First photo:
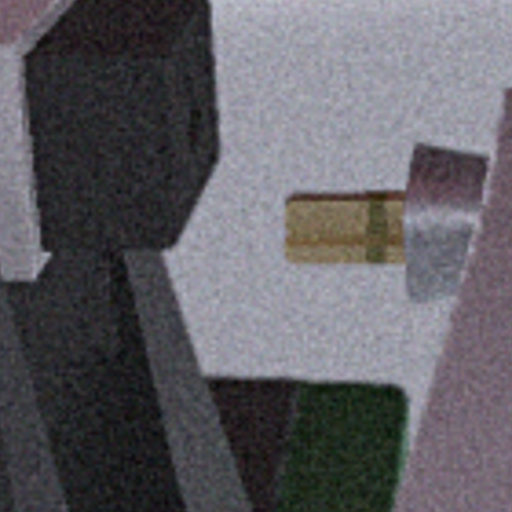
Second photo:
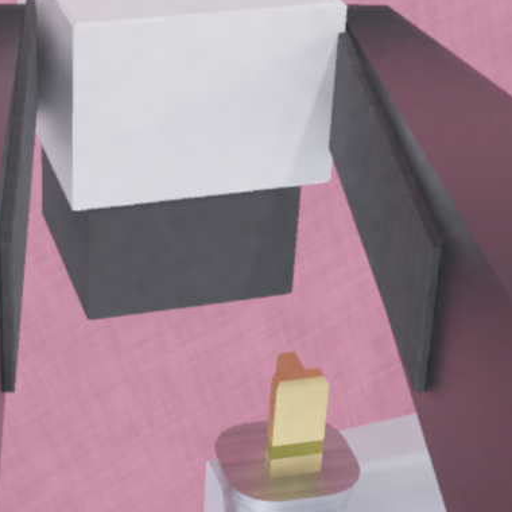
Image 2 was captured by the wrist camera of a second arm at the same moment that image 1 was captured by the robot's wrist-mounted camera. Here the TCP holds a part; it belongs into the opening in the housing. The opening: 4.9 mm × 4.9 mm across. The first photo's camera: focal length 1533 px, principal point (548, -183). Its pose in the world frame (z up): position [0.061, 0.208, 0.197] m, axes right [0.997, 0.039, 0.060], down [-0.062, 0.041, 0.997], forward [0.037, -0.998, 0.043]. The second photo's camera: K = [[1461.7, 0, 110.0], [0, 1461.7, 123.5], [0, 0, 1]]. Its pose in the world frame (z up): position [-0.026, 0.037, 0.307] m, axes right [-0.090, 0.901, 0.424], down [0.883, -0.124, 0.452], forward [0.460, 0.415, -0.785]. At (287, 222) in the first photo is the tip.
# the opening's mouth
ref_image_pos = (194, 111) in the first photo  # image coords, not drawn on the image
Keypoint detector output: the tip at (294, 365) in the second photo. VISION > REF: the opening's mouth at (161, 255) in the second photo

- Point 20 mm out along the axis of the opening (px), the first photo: (446, 109)
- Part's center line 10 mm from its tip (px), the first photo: (423, 222)
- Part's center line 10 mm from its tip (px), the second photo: (286, 464)
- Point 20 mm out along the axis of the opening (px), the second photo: (153, 459)
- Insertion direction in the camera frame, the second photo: [0.02, -0.90, -0.44]
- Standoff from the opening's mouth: 9.0 mm
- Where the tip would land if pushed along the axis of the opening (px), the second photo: (303, 269)
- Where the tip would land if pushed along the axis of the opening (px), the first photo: (165, 223)

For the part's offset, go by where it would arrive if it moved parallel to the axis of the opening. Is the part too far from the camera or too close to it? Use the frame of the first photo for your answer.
Too close to the camera, by 7.2 mm.
